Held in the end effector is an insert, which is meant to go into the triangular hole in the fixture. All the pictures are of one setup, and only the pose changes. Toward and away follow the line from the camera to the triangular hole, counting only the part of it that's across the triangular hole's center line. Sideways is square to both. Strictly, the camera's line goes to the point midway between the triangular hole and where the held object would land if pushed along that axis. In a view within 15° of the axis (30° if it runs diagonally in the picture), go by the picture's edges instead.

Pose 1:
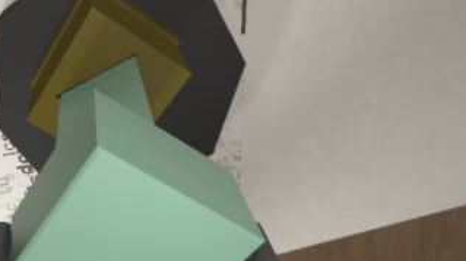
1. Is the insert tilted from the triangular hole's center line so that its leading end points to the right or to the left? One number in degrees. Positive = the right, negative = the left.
0

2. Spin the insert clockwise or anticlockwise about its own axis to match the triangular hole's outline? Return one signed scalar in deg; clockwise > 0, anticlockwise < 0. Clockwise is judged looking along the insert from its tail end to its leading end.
0
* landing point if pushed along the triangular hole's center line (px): [107, 95]

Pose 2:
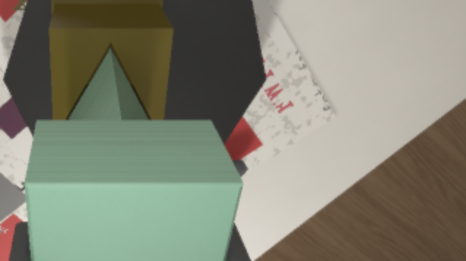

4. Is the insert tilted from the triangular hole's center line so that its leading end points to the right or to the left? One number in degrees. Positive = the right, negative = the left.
0

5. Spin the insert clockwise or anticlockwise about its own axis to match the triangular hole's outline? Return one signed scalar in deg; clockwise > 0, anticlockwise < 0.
0
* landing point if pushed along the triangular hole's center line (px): [109, 95]

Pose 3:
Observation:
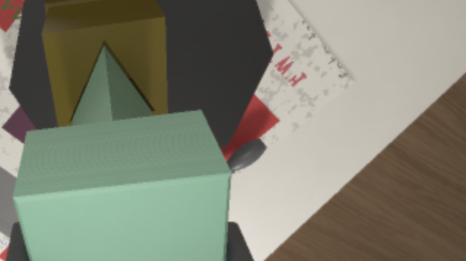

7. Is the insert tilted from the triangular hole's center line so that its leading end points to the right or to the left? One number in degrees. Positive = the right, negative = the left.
0

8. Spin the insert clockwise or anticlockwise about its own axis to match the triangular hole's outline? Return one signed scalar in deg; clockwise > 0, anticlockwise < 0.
0
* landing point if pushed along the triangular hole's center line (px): [108, 91]

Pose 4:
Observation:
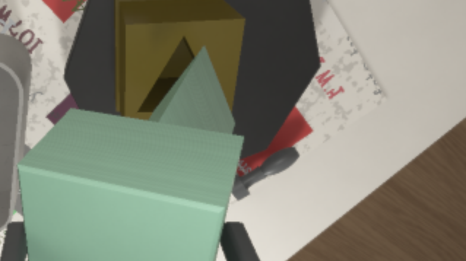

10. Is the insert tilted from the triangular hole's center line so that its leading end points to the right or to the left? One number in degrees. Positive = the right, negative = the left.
19

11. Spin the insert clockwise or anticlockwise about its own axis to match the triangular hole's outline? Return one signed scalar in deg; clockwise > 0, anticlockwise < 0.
-3
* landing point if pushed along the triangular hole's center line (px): [189, 80]

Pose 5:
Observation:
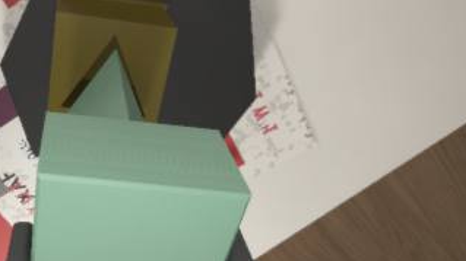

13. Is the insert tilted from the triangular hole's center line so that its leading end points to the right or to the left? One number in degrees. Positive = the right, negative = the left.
0

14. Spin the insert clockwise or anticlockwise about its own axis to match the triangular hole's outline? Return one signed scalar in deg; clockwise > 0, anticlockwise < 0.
1
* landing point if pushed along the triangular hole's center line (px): [108, 93]

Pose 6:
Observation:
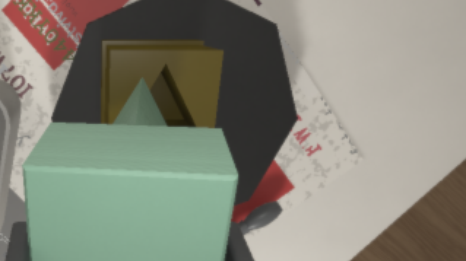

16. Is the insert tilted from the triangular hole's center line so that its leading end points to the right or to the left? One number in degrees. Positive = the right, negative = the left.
8

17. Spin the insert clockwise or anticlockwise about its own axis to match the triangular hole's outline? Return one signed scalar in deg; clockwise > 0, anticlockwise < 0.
0
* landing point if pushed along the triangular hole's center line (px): [137, 119]

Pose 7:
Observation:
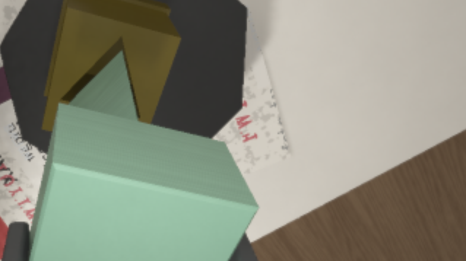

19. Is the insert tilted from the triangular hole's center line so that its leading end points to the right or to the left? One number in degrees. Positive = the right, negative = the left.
0

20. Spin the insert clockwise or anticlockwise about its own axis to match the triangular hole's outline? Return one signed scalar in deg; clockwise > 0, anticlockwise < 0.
0
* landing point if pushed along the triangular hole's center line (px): [107, 87]

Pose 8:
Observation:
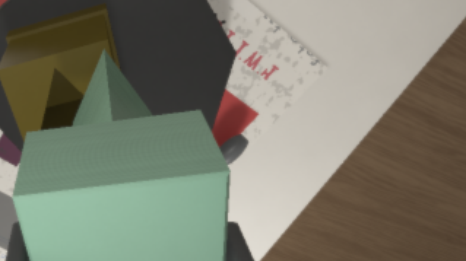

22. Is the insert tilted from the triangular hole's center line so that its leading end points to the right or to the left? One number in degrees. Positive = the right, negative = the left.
0

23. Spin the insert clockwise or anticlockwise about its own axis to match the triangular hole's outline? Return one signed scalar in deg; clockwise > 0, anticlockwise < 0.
-7
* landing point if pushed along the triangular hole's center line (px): [108, 89]
